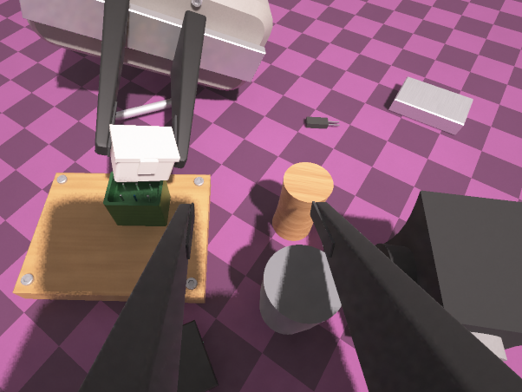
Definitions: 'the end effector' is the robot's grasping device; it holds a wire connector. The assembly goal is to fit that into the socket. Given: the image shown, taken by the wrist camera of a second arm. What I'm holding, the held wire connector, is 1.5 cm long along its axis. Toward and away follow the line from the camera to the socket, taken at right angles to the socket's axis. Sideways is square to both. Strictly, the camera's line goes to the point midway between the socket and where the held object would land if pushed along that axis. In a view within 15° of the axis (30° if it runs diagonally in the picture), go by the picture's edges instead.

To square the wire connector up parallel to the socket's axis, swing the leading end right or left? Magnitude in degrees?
Right, 19°
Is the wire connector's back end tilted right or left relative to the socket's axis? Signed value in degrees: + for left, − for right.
-19
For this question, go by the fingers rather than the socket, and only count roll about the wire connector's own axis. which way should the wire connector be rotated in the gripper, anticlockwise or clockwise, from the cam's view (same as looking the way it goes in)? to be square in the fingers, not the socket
clockwise
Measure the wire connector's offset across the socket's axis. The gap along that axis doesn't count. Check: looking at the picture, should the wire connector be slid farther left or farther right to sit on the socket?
Farther left
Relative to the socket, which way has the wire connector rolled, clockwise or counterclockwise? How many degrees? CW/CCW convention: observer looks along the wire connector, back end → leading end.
Counterclockwise, 18°
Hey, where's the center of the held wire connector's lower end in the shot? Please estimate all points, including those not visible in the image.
(140, 166)
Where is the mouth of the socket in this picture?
(134, 187)
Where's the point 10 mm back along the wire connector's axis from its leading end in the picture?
(143, 150)
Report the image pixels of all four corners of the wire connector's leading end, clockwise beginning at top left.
(109, 151), (162, 151), (169, 180), (114, 182)
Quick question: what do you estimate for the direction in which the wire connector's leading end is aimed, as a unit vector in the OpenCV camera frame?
[-0.34, 0.49, 0.81]
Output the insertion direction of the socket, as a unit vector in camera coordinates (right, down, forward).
[0.01, 0.50, 0.87]
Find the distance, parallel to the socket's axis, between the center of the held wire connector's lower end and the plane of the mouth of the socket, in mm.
14.6 mm
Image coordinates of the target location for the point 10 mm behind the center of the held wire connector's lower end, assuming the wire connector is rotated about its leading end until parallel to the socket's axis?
(133, 149)
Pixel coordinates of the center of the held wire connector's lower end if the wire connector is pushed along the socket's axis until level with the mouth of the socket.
(147, 187)
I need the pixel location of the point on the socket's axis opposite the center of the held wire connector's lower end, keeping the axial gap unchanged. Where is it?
(125, 166)
